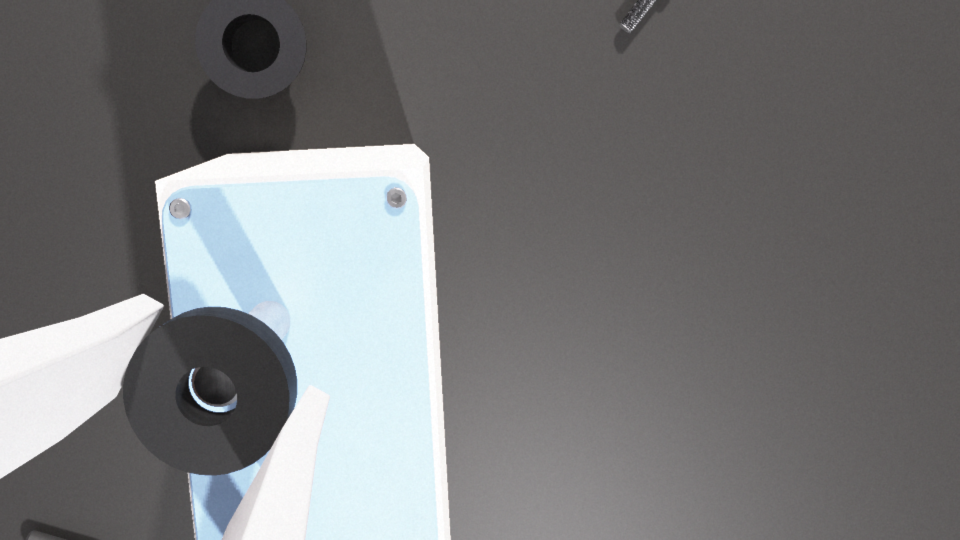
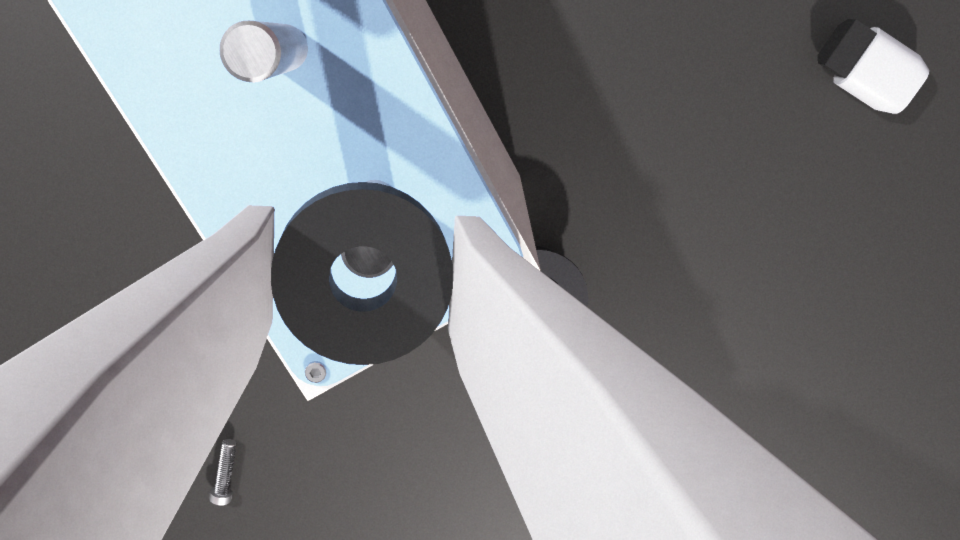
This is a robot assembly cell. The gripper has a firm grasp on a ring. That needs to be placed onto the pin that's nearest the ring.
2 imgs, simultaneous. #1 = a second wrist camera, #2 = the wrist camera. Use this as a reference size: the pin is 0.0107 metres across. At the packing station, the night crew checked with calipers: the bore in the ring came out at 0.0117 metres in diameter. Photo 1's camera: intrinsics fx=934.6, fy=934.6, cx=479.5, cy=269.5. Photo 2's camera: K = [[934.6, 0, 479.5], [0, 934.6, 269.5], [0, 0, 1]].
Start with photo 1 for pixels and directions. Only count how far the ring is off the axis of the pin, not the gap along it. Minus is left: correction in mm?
-2 mm
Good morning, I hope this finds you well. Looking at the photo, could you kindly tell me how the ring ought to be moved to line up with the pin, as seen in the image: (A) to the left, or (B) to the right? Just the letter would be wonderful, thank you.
A
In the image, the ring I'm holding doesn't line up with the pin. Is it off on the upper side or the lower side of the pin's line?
upper
